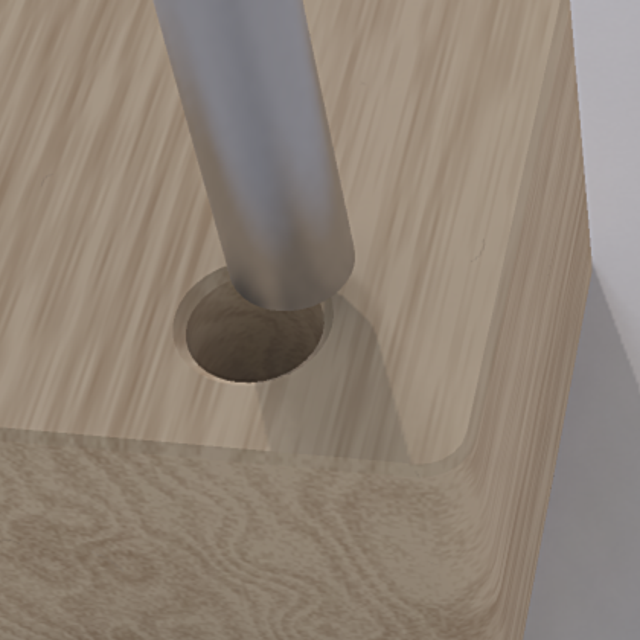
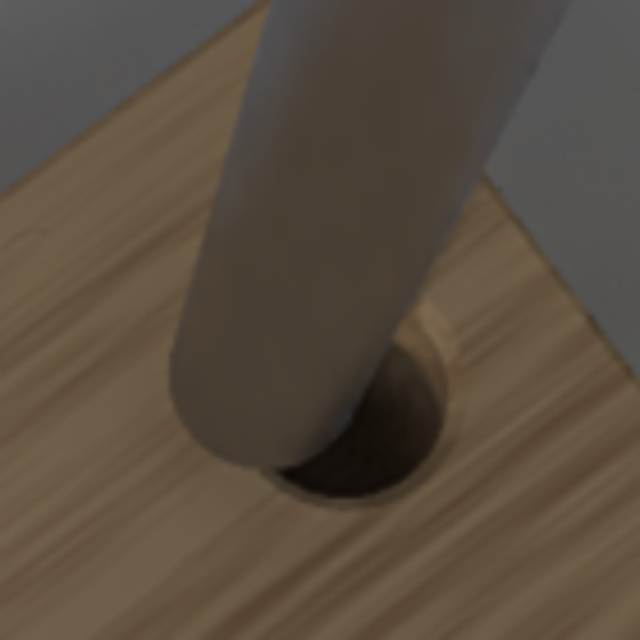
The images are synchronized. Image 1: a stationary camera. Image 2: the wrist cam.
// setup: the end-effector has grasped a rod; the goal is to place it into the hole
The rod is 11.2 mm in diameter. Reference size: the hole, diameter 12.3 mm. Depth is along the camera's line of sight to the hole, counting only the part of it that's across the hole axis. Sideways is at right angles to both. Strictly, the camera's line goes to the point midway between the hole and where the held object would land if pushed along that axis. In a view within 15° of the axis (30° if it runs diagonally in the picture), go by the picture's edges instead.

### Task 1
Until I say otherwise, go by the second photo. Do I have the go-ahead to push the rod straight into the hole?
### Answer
No. Move the rod 4.8 mm right and 2.3 mm away from the camera. Then guide it straight in.
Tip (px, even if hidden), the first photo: (294, 271)
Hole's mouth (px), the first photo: (253, 320)
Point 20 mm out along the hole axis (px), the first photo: (211, 167)
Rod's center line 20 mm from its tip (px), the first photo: (256, 114)
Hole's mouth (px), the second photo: (347, 390)
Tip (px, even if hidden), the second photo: (261, 380)
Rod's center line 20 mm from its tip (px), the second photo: (311, 256)
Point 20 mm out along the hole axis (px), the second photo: (409, 268)
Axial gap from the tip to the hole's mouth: 2.0 mm
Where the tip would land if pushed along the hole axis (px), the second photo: (257, 391)
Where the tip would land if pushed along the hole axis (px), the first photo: (298, 286)
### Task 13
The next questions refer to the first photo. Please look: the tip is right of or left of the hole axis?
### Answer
Right
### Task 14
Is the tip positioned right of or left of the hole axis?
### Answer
Right
